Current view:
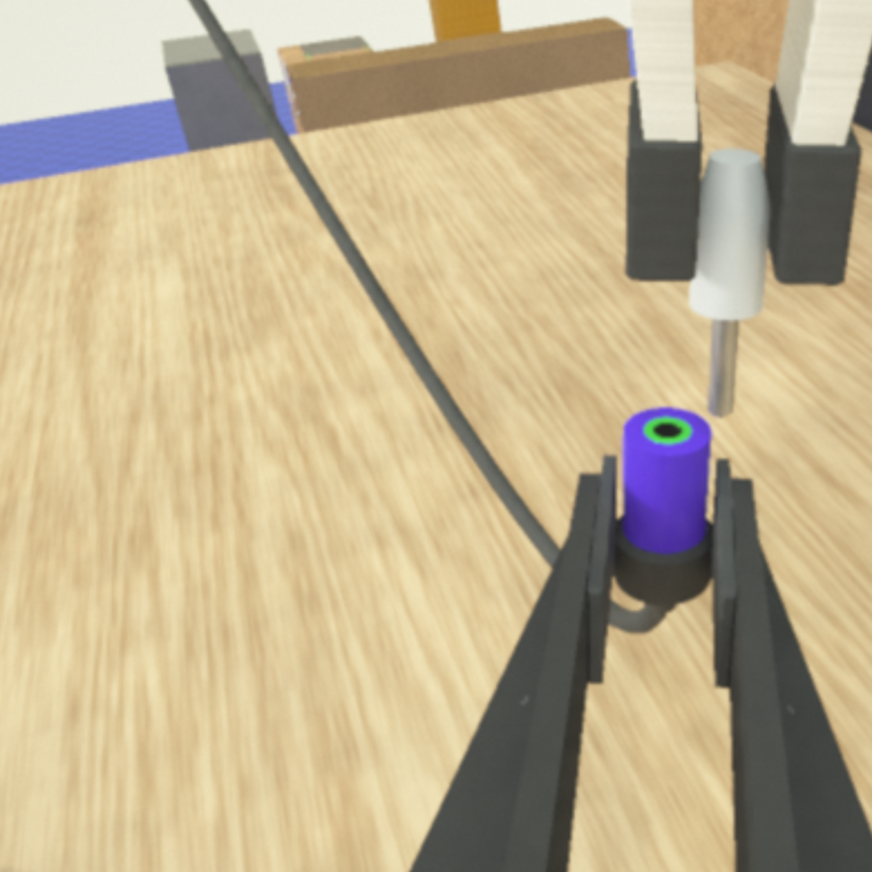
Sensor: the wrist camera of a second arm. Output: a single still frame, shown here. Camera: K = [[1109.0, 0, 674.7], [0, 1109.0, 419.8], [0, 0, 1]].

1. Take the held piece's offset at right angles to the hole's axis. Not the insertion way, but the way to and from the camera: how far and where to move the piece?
3.1 mm farther from the camera
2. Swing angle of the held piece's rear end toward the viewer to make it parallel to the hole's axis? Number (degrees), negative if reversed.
1.9
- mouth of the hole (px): (667, 430)
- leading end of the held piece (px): (720, 412)
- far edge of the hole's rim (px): (668, 422)
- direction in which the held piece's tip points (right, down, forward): [-0.03, 0.86, 0.51]
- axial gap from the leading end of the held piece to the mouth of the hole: 5.7 mm
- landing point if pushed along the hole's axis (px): (718, 444)
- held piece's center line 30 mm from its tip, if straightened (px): (732, 227)
